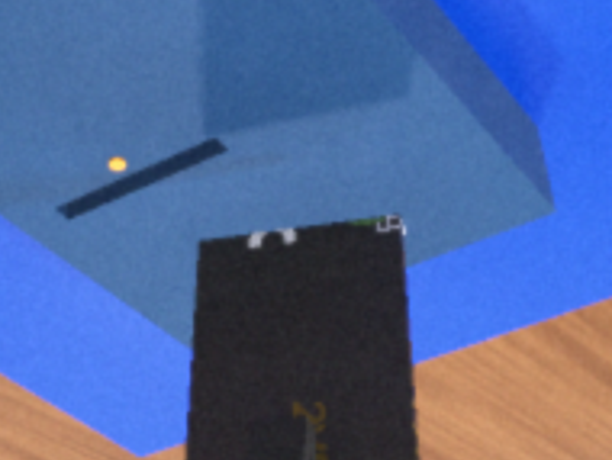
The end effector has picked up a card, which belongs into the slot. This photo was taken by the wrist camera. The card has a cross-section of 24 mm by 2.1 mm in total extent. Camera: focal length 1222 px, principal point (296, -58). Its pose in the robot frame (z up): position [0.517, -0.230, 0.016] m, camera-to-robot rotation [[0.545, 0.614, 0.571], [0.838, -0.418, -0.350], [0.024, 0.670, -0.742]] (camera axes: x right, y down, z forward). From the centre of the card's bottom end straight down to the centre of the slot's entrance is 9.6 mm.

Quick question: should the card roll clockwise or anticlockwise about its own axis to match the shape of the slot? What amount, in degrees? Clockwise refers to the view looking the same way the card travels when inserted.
19° anticlockwise

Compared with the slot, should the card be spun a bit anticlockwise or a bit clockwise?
anticlockwise

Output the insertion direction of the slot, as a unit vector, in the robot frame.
[0.00, 0.00, -1.00]

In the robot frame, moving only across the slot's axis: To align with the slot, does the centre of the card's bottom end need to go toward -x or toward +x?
-x

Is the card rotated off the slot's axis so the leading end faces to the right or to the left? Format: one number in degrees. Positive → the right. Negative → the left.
1

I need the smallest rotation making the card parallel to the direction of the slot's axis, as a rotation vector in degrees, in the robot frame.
[-3, -2, 0]

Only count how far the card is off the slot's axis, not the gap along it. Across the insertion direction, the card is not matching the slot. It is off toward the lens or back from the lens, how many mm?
Toward the lens, 3.6 mm.

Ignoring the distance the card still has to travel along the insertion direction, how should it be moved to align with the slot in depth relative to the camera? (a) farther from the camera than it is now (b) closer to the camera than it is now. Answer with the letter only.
a
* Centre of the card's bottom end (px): (299, 231)
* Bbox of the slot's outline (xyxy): [53, 137, 229, 220]
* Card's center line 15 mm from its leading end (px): (300, 352)
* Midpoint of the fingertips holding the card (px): (290, 437)
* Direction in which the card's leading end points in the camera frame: [0.00, -0.71, 0.71]
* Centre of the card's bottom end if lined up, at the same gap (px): (133, 246)
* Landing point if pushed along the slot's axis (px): (297, 164)
